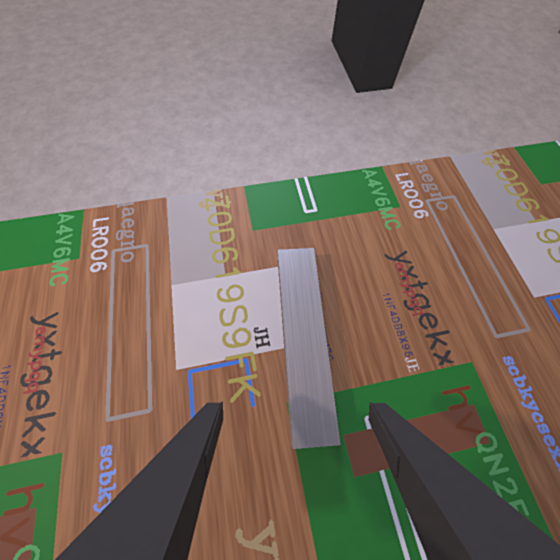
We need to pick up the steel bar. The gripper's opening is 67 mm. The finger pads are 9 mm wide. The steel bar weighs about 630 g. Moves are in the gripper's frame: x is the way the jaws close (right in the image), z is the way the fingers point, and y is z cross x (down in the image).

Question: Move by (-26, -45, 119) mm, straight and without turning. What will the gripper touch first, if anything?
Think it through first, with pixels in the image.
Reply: Path of the gripper's tip: (296, 410) to (256, 272)
Height above the table: 71 mm to -2 mm
After 85 mm, a finger hits the steel bar at (312, 309).
Answer: The steel bar
